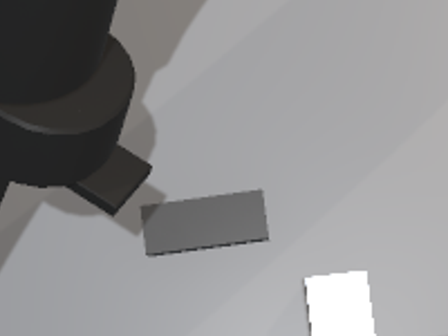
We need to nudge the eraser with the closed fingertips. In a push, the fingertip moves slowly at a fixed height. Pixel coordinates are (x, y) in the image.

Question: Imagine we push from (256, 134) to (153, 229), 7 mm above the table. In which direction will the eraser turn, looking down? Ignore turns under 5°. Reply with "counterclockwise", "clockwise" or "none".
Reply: counterclockwise
